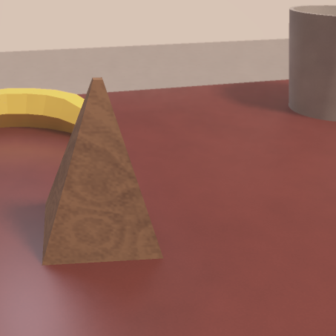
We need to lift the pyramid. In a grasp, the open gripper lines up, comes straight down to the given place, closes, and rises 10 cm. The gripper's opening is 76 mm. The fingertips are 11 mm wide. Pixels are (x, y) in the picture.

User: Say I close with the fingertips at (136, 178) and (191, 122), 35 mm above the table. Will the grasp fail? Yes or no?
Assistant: Yes
